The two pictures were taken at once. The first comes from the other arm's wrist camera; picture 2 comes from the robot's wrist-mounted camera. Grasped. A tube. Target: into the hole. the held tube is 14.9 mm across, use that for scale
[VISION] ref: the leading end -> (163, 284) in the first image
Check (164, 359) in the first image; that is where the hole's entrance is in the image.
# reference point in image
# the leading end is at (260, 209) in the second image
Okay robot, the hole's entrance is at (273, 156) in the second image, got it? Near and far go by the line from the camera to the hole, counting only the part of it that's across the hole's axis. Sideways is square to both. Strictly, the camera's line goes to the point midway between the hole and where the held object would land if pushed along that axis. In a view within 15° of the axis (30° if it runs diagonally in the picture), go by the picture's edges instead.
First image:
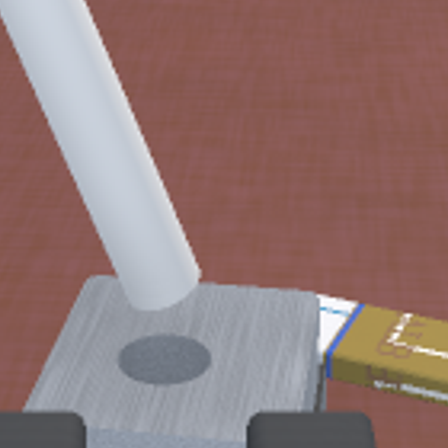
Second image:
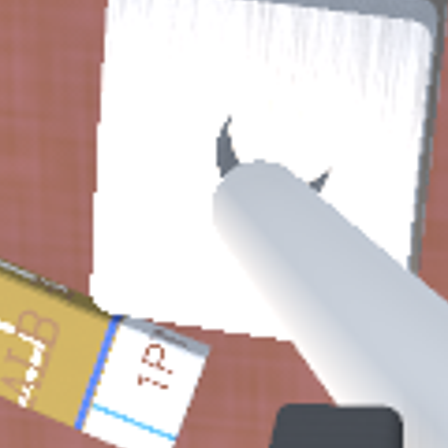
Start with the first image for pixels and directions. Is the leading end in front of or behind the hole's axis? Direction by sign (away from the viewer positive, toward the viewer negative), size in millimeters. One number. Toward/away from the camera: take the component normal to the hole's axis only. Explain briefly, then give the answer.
The first image: leading end at (163, 284), hole at (164, 359)
The second image: leading end at (260, 209), hole at (273, 156)
Let g be the gap along the axis, d the offset away from the first image's camera, and s the offset to the right in the first image
s ≈ 0.2 mm
In the first image it looks 13.7 mm out along the axis: 0.86 g + 0.51 d = 13.7
In the second image it looks 7.9 mm out along the axis: 0.34 g + 0.79 d + 0.5 s = 7.9
Solving: g = 13.5 mm, d = 4.1 mm
Answer: 4.1
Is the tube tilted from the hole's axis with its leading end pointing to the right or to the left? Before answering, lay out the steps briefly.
Leading end at (163, 284)
50 mm back along its center line: (69, 68)
If it were straight, that would be at (160, 39)
The difference has a component of 90.2 px to the left
At about 5.38 px/mm, that's 90.2 / 5.38 = 16.8 mm
Its rear end leans asin(16.8 / 50) = 20° that way, so its leading end points to the right
Answer: Right
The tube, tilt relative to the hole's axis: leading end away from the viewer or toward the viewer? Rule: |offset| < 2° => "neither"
Away
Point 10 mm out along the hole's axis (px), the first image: (163, 311)
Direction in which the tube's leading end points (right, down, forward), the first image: [0.35, 0.89, 0.31]
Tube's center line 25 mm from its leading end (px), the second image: (291, 243)
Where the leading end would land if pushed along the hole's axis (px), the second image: (275, 180)
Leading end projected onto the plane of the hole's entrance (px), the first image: (164, 348)
